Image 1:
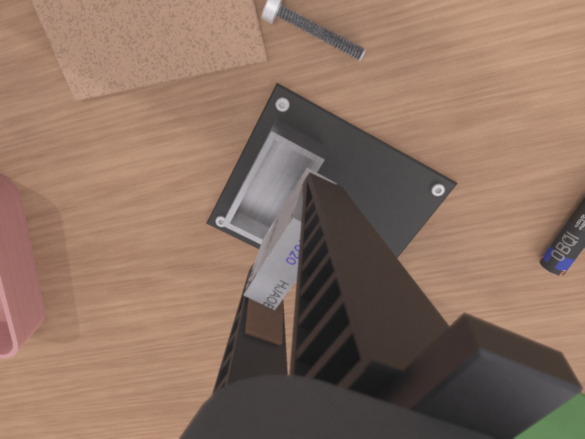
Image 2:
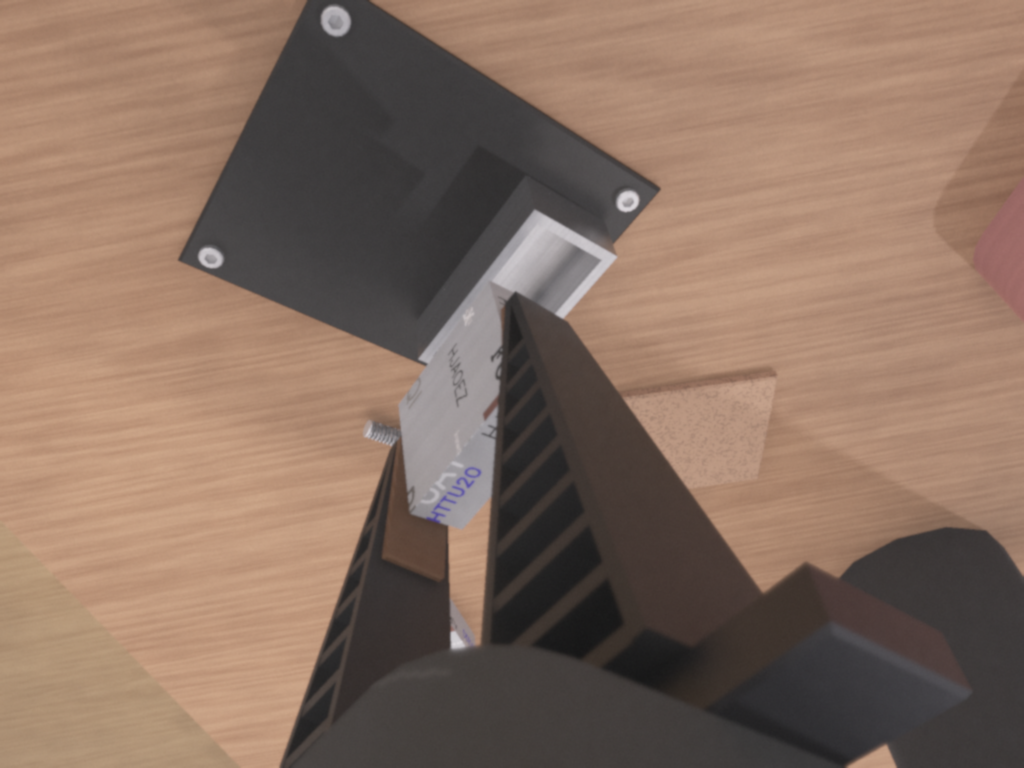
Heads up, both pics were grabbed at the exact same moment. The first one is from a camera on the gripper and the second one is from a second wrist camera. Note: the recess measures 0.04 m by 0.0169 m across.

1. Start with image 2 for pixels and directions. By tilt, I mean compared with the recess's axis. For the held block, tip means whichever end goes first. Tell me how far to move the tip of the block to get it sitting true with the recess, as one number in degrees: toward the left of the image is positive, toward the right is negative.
-4°

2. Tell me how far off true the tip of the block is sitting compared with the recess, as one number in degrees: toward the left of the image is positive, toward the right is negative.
4°

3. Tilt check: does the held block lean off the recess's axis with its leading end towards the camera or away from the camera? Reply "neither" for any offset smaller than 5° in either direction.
neither

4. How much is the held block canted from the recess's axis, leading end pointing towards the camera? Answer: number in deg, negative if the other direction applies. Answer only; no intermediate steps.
-3

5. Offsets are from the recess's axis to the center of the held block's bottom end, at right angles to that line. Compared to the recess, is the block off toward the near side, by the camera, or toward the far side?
Toward the near side, 2 mm.

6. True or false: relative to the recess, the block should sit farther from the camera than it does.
True

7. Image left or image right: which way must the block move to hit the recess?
Image right

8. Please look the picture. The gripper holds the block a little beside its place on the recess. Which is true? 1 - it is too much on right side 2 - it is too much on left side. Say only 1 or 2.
2

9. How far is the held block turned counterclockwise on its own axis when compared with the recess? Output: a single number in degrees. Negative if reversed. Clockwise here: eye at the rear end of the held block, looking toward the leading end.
0
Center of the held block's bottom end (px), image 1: [297, 212]
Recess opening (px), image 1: [270, 194]
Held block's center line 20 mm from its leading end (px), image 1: [288, 246]
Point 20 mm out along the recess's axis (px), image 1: [262, 220]
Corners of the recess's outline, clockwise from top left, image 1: [274, 139], [315, 161], [267, 242], [229, 223]
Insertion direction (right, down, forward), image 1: [0.10, -0.49, 0.86]
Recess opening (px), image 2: [514, 309]
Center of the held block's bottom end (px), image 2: [465, 355]
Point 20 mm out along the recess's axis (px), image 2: [525, 371]
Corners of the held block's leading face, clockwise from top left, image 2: [488, 279], [536, 303], [444, 421], [398, 404]
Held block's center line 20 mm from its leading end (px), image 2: [479, 421]
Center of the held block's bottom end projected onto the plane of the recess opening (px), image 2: [460, 310]
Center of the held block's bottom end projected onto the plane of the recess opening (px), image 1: [301, 193]

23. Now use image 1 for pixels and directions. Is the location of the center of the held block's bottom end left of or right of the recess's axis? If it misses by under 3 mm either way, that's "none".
Right

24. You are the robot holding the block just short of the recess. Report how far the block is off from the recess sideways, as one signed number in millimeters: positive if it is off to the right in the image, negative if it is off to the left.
+11 mm
